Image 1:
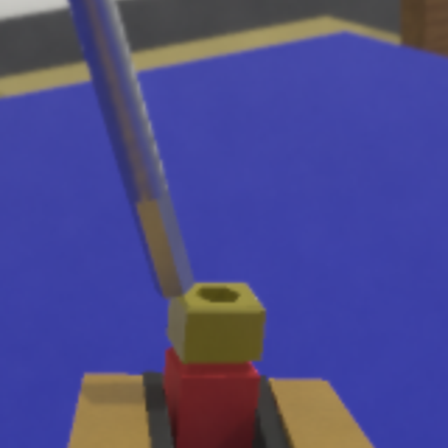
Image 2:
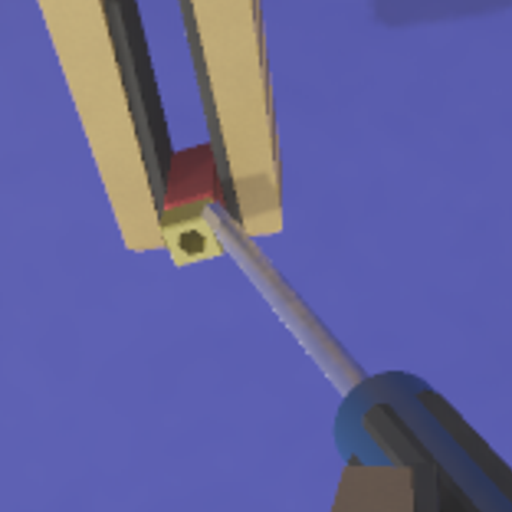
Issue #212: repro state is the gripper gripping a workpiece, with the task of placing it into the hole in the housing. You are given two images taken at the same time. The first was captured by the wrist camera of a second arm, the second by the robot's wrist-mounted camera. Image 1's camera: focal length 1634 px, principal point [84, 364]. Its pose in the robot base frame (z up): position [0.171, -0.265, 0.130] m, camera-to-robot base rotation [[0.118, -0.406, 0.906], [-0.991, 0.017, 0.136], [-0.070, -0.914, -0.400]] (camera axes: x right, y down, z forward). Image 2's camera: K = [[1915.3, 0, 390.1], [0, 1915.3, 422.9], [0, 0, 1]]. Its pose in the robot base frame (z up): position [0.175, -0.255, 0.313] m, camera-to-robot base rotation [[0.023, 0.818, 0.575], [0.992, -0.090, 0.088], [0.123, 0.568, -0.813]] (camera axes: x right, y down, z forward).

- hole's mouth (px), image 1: [217, 294]
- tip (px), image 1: [175, 288]
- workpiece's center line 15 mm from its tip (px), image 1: [131, 139]
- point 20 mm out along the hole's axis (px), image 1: [235, 74]
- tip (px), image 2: [213, 213]
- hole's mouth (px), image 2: [192, 242]
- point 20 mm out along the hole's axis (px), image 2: [181, 320]
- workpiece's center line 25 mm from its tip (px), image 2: [253, 262]
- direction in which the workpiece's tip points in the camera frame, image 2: [-0.29, -0.35, 0.89]
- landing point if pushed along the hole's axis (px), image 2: [214, 204]
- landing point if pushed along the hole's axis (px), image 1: [173, 315]
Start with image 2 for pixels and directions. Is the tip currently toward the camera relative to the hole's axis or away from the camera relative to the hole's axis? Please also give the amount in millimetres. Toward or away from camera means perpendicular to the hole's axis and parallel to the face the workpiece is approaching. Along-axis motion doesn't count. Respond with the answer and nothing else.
6.6 mm toward
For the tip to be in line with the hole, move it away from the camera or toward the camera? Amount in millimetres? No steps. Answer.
6.6 mm away
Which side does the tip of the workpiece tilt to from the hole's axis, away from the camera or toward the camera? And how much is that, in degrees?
18° away
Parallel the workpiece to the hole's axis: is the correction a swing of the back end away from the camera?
yes
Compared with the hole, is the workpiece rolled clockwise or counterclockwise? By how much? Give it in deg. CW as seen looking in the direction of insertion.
Unclear from this view: probably between 49° clockwise and 13° clockwise. I'd look again from closer, or from another side.
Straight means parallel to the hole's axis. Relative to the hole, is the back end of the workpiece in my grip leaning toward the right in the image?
Yes
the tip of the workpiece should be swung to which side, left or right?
right
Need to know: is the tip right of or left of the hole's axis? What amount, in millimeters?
2.3 mm right
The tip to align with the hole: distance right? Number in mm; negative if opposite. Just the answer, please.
-2.3
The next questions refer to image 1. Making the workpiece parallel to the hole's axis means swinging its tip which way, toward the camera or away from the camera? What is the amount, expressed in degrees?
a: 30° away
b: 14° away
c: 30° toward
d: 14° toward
d
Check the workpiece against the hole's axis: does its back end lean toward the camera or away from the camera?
toward
